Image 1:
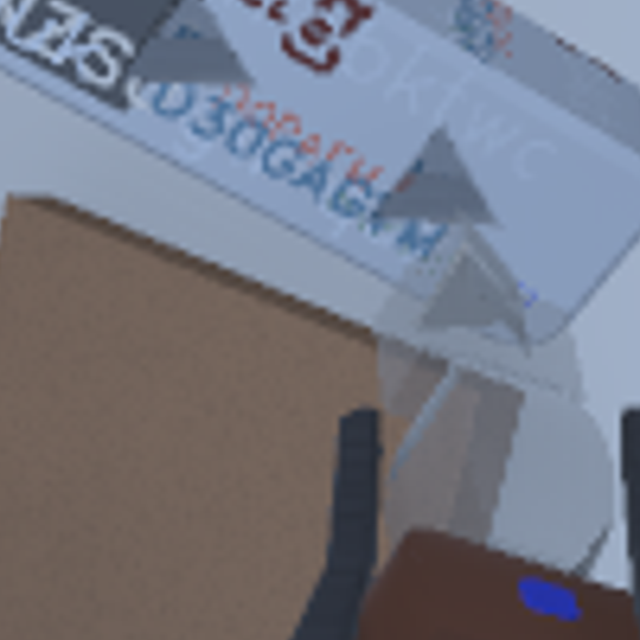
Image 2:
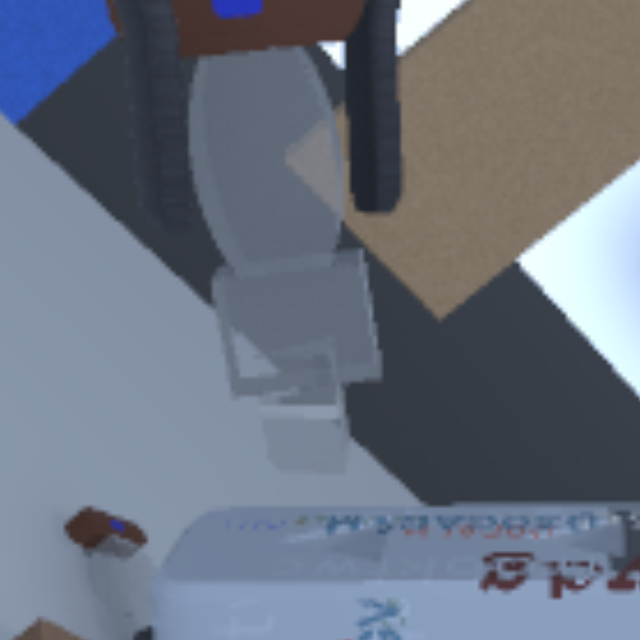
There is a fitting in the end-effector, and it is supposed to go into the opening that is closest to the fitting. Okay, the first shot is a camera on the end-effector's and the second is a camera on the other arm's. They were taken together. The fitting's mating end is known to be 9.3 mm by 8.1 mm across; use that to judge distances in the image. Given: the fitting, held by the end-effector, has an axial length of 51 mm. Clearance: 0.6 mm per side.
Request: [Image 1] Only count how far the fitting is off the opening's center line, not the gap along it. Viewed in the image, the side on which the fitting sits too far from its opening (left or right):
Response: Right
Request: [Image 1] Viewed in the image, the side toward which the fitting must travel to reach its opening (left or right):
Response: Left
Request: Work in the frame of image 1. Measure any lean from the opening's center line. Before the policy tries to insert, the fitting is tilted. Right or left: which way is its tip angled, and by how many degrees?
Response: Left, 5 degrees
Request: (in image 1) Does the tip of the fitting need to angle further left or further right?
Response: Further right
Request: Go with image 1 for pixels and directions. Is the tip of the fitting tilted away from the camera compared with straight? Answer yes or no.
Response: no
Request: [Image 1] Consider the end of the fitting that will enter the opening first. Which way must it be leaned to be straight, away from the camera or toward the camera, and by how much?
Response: Away from the camera, 3°
